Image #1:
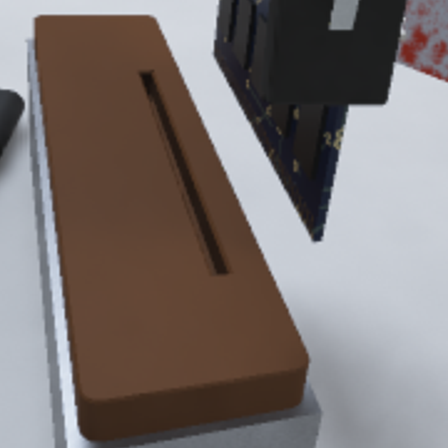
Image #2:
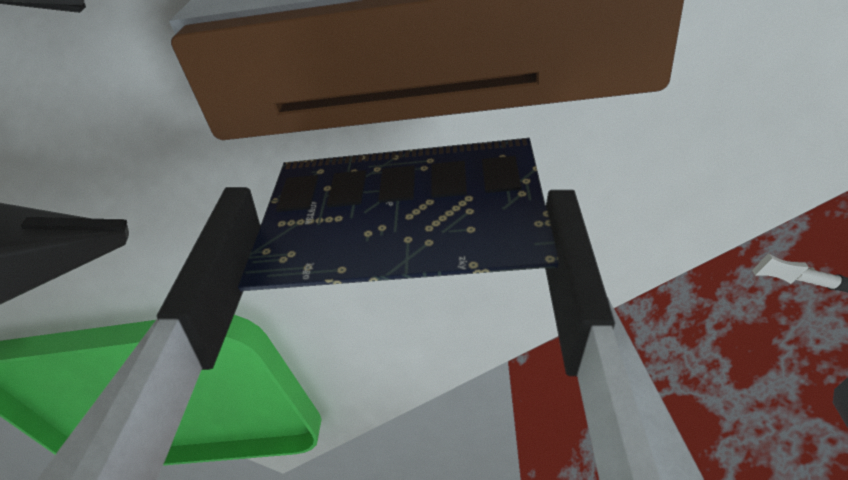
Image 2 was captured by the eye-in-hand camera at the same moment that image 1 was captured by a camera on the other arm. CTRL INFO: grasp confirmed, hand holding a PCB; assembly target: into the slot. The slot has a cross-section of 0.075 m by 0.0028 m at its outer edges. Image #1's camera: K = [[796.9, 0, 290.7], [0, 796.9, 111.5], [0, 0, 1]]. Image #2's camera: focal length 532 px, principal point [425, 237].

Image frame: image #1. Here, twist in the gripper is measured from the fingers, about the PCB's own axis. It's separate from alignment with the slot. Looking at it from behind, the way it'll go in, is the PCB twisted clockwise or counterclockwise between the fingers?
counterclockwise
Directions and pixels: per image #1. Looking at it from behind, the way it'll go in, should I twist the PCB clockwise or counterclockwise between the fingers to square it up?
clockwise
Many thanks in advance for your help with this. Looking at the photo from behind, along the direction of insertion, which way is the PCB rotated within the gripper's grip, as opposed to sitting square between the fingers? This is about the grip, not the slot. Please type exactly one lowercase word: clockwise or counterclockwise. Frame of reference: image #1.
counterclockwise
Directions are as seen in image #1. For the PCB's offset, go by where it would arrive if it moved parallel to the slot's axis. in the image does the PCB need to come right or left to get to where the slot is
left
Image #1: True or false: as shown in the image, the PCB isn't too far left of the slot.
True
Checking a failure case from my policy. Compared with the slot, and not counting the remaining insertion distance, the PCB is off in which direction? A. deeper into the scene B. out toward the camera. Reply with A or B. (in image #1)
A
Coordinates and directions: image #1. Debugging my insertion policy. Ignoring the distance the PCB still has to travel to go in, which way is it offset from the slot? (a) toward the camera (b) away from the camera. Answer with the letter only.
b
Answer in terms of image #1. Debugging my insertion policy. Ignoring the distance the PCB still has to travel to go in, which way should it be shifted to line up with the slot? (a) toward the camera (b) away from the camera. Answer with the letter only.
a
